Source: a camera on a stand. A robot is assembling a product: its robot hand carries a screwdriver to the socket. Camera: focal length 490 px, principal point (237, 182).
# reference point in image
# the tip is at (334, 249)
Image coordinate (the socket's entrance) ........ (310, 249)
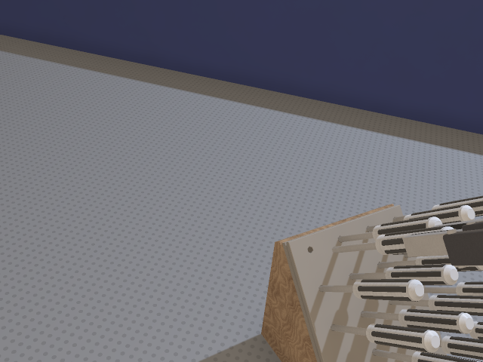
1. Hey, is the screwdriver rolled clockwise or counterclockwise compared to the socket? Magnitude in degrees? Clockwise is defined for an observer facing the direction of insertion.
Hard to tell from this view: probably between 15° clockwise and 28° counterclockwise. I'd look again from closer, or from another side.
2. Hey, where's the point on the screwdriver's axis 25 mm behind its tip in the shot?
(354, 247)
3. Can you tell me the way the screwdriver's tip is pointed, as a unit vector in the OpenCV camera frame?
[-0.41, 0.18, 0.89]
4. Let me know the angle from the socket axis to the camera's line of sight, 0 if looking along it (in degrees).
33
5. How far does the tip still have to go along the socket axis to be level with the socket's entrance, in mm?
32.4 mm
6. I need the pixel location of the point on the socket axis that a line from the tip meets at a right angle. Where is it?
(332, 247)
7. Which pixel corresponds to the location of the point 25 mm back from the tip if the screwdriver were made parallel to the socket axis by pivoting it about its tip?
(354, 247)
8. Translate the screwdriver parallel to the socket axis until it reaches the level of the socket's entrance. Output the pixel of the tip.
(311, 252)
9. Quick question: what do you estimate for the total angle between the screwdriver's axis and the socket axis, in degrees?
0
